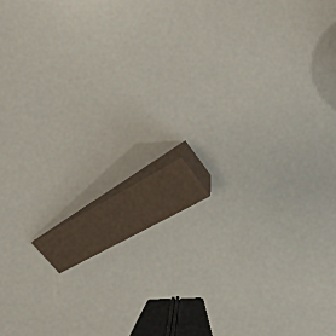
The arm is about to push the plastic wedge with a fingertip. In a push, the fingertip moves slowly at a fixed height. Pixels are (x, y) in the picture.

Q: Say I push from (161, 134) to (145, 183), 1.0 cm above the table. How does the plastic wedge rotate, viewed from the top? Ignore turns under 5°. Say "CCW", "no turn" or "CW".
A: CW
